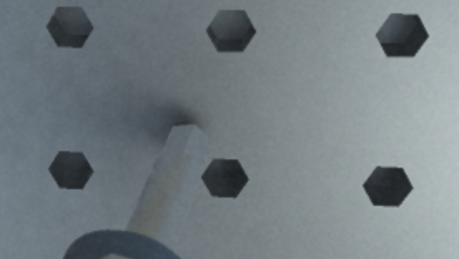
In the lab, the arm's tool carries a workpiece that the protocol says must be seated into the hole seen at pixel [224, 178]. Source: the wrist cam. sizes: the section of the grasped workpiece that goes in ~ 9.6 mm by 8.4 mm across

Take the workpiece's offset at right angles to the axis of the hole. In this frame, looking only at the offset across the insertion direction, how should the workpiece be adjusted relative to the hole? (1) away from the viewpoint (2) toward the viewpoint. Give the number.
1
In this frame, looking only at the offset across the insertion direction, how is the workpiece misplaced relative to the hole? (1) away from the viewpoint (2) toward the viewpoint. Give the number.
2
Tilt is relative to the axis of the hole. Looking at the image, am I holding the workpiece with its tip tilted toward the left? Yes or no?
No
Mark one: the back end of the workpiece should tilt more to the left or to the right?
right
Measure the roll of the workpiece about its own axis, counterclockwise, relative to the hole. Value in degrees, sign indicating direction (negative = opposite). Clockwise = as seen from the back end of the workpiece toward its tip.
17
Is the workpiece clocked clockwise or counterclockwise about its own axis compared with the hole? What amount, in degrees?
17° counterclockwise
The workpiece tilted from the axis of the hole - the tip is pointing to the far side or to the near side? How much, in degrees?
19° to the near side
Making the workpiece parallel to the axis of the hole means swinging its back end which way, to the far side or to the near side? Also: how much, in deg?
19° to the near side
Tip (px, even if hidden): (190, 139)
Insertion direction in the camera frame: [0.17, -0.28, 0.94]
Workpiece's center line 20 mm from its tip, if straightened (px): (187, 175)
